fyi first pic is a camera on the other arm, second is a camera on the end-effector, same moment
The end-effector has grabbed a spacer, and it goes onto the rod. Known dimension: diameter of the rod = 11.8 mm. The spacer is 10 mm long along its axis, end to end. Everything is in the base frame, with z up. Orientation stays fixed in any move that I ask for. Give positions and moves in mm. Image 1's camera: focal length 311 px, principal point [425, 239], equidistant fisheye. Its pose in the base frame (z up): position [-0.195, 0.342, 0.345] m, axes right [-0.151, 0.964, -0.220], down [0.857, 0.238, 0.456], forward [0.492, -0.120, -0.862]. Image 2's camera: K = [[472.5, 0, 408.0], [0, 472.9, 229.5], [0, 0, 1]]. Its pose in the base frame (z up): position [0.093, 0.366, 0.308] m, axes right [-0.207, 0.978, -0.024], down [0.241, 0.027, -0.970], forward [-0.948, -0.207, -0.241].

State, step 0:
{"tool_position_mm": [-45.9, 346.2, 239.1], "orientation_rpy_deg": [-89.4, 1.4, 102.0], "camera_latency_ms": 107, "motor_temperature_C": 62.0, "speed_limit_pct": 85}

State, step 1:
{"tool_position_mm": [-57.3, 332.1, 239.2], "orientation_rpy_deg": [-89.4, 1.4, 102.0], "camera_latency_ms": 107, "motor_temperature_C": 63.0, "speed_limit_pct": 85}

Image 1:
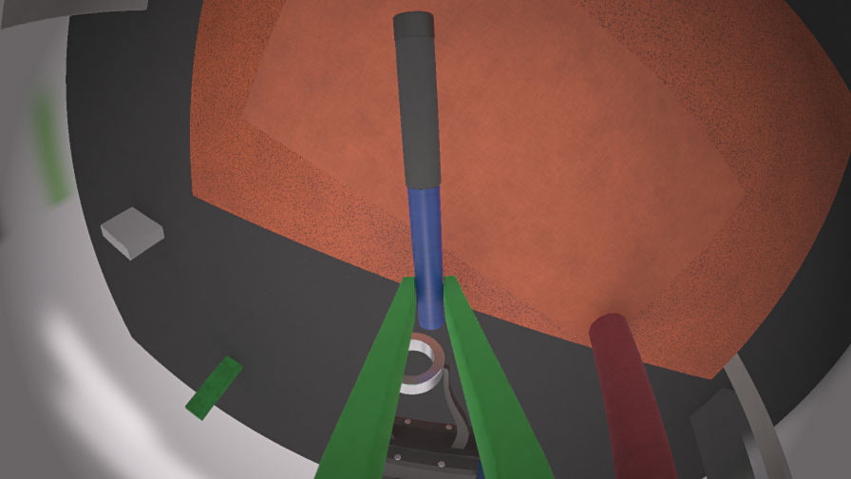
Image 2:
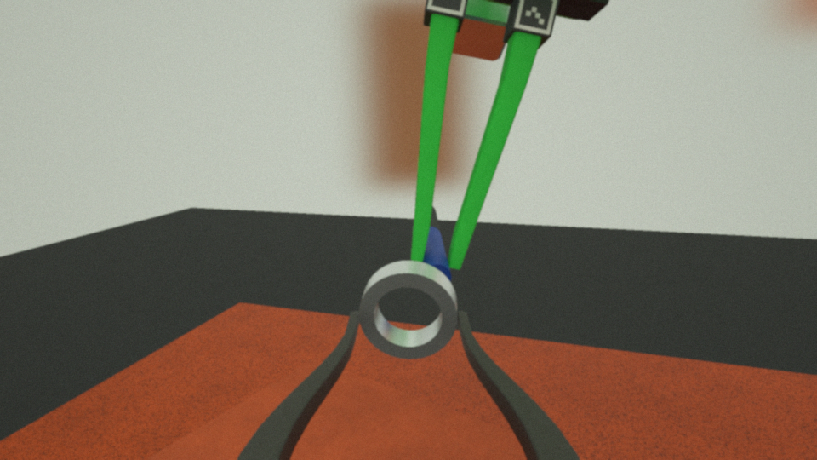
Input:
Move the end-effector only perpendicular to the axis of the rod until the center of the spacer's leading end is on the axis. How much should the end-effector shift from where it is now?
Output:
[-2.4, 11.4, -0.7]
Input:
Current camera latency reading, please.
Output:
107 ms
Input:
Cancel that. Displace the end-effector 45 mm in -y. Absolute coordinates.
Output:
[-57.3, 287.1, 239.2]
